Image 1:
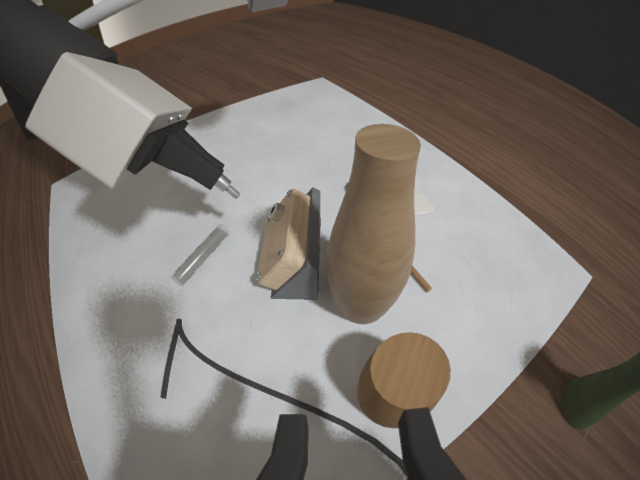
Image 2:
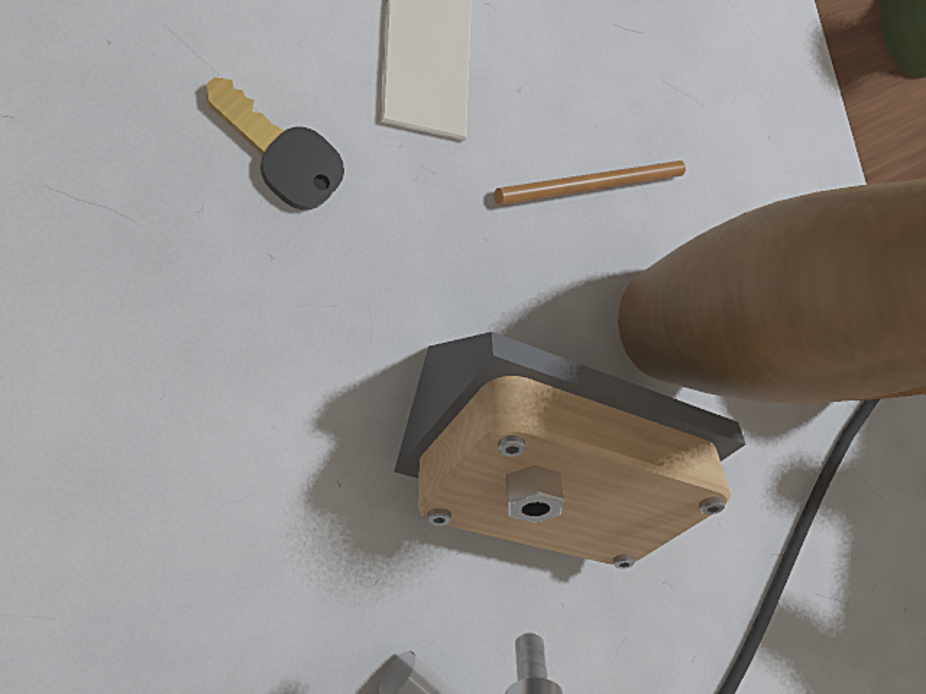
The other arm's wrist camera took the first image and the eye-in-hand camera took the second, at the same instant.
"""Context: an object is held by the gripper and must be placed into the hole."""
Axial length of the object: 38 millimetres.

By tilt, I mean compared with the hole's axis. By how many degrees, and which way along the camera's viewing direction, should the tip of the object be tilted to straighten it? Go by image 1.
2.8° toward the camera
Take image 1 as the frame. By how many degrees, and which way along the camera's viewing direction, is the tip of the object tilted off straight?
2.8° away from the camera
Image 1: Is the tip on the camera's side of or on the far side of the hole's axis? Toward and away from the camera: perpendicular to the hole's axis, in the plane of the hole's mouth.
far side
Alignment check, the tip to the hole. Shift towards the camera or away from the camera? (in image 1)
towards
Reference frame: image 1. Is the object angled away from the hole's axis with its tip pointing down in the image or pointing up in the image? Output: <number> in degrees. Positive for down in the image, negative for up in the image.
15.5
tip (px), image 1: [238, 196]
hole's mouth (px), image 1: [272, 210]
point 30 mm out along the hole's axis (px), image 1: [234, 192]
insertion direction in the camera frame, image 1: [0.83, 0.37, 0.41]
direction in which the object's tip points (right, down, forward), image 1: [0.67, 0.59, 0.44]
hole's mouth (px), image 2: [535, 509]
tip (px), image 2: [528, 638]
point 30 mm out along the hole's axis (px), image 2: [551, 656]
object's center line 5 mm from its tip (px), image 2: [531, 663]
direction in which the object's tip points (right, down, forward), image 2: [0.00, -0.53, 0.85]
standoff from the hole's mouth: 0.026 m
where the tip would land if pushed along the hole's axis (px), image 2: [518, 515]
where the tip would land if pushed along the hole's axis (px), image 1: [270, 211]
